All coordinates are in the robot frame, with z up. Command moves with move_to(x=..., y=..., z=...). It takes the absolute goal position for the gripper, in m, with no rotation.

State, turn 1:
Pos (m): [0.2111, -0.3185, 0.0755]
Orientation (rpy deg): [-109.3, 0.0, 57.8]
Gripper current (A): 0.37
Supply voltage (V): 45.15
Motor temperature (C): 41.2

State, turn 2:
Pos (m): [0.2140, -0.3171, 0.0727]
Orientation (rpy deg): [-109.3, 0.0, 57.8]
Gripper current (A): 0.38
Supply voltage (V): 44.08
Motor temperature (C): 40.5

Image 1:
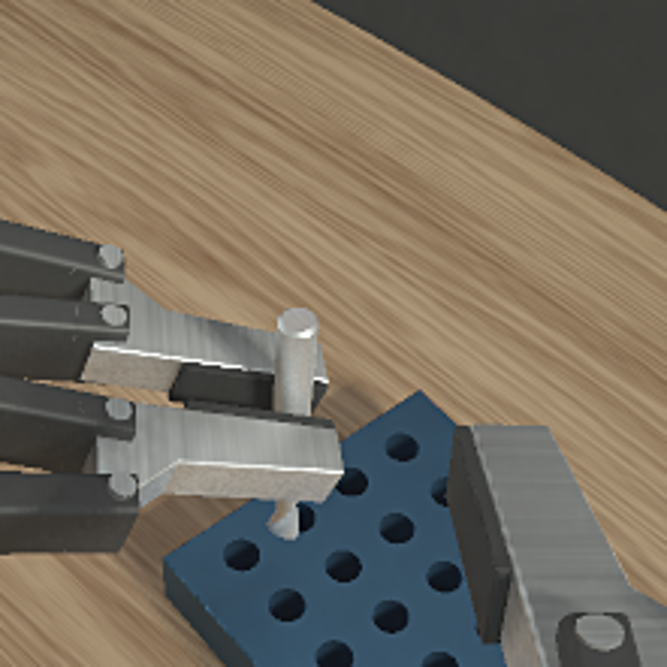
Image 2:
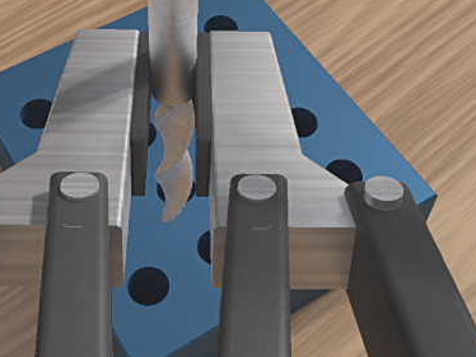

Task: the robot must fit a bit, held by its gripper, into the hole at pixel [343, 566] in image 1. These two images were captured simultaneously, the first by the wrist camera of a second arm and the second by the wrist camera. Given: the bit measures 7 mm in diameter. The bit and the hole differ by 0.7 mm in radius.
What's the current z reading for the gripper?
0.0727

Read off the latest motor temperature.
40.5 C

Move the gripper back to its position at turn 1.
move_to(x=0.2111, y=-0.3185, z=0.0755)

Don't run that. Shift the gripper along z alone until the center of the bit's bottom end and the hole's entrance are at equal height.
move_to(x=0.2140, y=-0.3171, z=0.0559)
